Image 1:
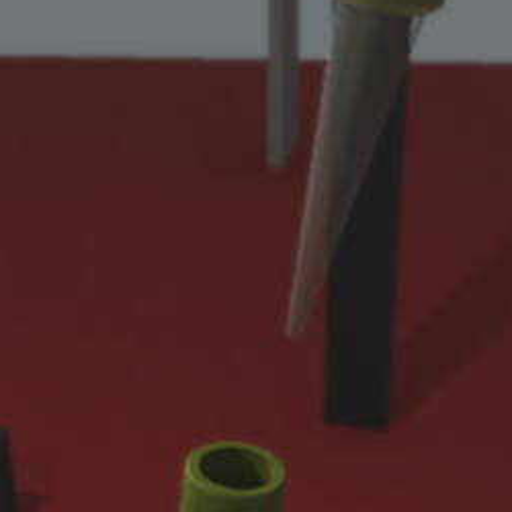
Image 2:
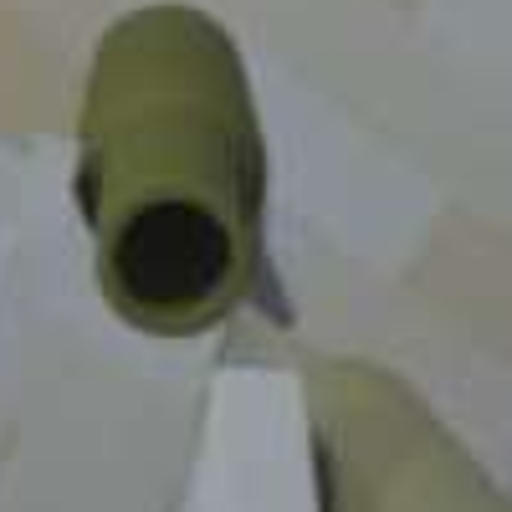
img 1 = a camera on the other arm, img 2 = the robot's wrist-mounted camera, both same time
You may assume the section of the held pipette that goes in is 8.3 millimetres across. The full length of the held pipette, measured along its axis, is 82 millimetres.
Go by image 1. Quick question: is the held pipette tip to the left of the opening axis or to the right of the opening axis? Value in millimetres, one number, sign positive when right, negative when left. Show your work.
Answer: Leading end at [293, 335], opening at [236, 467]
Gap along the axis ≈ 17.1 mm
Pushed straight in, it lands at [275, 466]
Its miss has a component of 37.9 px right
Scale that way ≈ 8.81 px/mm
Offset = 37.9 / 8.81 = 4.3 mm
Final answer: 4.3
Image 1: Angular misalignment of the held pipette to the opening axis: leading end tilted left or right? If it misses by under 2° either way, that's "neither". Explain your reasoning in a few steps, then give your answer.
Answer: Leading end at [293, 335]
30 mm back along its center line: [366, 61]
If it were straight, that would be at [331, 60]
The difference has a component of 34.9 px right
At about 10.6 px/mm, that's 34.9 / 10.6 = 3.3 mm
Its rear end leans asin(3.3 / 30) = 6° that way, so its leading end points left
Final answer: Left
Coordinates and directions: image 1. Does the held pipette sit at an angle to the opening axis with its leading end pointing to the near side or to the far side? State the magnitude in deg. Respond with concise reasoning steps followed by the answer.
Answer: If it were straight, the held pipette would be seen about 63° from end-on
It's seen about 66° from end-on
Its rear end leans 66 - 63 = 3° to the far side, so its leading end points to the near side
Final answer: 3° to the near side
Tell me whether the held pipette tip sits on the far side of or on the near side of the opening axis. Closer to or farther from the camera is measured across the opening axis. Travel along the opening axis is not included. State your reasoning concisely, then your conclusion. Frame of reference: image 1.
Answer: Leading end at [293, 335], opening at [236, 467]
Gap along the axis ≈ 17.1 mm
Pushed straight in, it lands at [275, 466]
Its miss has a component of 7.1 px to the far side
Scale that way ≈ 4.8 px/mm
Offset = 7.1 / 4.8 = 1.5 mm
Final answer: Far side
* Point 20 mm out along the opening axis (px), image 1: [255, 312]
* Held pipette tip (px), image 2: [241, 316]
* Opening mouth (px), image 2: [173, 259]
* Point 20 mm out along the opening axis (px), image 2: [175, 313]
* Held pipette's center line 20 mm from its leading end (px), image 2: [290, 386]
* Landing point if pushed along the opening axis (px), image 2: [234, 269]
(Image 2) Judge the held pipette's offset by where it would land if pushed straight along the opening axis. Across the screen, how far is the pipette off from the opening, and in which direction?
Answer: 4.5 mm to the right
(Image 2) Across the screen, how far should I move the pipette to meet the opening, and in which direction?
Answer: 4.5 mm to the left
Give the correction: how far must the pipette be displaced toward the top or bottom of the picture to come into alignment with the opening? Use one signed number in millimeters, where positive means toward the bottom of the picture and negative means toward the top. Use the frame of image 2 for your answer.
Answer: -0.7 mm
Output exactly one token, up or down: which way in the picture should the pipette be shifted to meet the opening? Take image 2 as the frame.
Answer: up
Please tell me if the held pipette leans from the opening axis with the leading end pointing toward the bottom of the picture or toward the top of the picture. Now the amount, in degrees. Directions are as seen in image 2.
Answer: 1° up
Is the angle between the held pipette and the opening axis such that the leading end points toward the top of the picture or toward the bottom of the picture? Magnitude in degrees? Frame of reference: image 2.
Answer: 1° up
